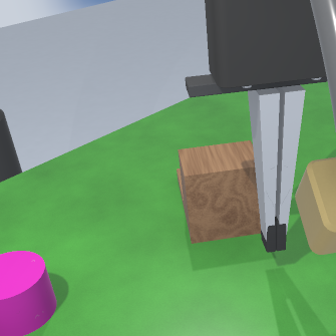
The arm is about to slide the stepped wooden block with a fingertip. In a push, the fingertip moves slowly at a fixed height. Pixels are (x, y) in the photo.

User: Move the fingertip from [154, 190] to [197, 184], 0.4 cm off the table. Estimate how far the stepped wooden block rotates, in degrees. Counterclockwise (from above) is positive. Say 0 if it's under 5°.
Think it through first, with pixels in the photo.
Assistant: In the photo, it goes mostly right.
The center of mass is at [219, 190]. Projected to the push's height, it's at [220, 211].
The push's line passes above the center of mass.
Pushing right, above the center of mass, turns it clockwise.
Answer: -20
